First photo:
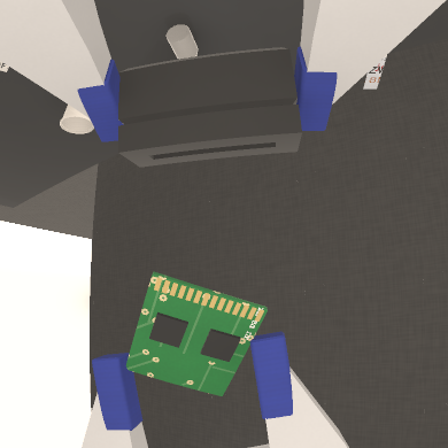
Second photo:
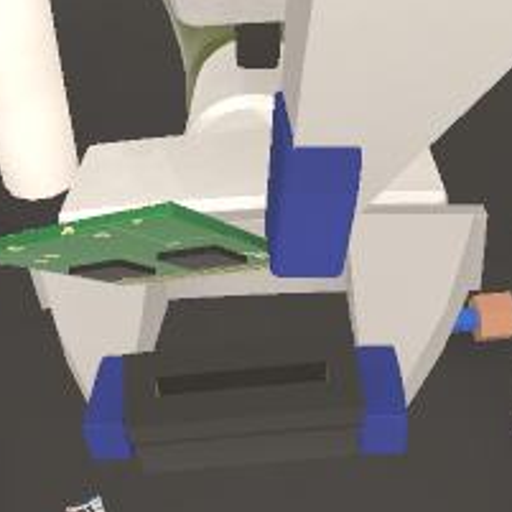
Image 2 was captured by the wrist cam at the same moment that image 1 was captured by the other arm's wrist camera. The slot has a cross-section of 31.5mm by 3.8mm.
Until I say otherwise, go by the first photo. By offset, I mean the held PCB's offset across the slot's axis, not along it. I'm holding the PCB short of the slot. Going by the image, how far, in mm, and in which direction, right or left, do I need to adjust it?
2.3 mm, right
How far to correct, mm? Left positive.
-2.3 mm
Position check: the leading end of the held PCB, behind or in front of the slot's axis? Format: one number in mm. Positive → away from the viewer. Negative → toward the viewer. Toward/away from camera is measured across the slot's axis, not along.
0.5
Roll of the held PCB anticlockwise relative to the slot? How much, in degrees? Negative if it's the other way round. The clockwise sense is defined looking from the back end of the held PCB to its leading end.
-10.5
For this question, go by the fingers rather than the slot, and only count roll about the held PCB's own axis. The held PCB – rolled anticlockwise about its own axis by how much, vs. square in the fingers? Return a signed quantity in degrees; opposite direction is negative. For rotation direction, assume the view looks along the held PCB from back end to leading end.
-1.5
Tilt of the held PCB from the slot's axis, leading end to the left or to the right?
Right
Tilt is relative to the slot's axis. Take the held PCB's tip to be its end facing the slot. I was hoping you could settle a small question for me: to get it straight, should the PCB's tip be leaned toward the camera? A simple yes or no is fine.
No
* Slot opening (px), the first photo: [212, 150]
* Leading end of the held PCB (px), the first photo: [211, 291]
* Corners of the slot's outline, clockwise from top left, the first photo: [148, 155], [276, 142], [275, 146], [153, 159]
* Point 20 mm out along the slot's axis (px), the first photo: [217, 230]
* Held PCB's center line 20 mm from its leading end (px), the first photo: [187, 350]
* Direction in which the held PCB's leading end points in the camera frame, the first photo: [0.32, -0.87, -0.38]
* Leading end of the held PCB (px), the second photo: [208, 270]
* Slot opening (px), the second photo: [241, 378]
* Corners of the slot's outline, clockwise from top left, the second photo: [154, 378], [326, 361], [328, 380], [155, 396]
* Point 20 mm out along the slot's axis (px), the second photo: [232, 320]
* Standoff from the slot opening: 34.3 mm
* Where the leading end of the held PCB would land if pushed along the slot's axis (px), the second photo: [228, 380]
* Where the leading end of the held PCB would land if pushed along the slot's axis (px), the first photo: [202, 151]
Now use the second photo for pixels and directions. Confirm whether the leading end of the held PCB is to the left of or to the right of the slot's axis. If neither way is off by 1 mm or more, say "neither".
Left
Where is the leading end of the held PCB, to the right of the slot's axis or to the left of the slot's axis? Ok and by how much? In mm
2.3 mm left
